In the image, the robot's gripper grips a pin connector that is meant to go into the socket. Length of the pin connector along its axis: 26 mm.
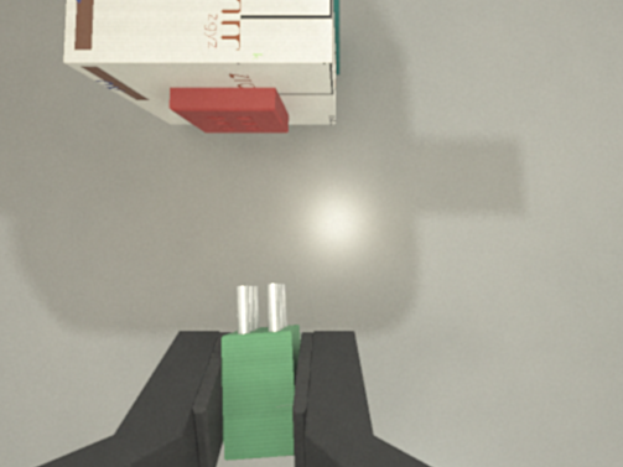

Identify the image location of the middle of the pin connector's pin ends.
(262, 285)

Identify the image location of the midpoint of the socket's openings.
(235, 123)

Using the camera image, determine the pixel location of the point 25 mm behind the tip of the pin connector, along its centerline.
(267, 436)

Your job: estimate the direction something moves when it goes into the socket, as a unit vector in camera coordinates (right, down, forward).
[0.00, -1.00, 0.09]

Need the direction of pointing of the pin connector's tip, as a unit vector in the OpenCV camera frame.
[-0.07, -0.98, 0.21]

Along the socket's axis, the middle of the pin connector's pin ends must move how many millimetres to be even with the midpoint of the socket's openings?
29.7 mm

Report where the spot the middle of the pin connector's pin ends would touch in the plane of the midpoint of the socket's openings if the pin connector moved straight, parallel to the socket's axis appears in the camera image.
(264, 120)

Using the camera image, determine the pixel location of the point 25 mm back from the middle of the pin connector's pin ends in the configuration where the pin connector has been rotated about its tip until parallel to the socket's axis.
(260, 431)

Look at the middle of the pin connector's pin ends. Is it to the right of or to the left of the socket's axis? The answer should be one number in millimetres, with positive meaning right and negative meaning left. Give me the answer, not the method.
5.2

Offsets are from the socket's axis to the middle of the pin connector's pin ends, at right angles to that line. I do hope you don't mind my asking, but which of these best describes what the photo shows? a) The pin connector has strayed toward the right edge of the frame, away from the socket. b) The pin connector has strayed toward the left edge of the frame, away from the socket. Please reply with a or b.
a

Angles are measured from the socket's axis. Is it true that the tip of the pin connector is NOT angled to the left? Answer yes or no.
no

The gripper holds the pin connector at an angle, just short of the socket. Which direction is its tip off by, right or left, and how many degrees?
Left, 3 degrees

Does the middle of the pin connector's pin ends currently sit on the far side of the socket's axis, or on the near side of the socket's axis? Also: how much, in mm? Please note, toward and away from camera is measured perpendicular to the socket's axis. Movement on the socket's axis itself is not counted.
near side, 3.6 mm

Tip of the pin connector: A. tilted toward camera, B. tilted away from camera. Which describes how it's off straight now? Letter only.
B

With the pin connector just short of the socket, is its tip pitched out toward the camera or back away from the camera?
Back away from the camera

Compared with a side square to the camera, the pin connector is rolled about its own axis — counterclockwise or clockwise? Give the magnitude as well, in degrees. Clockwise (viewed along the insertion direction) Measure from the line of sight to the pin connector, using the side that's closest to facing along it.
counterclockwise, 9 degrees

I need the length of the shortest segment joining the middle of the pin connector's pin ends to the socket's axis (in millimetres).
6.4 mm
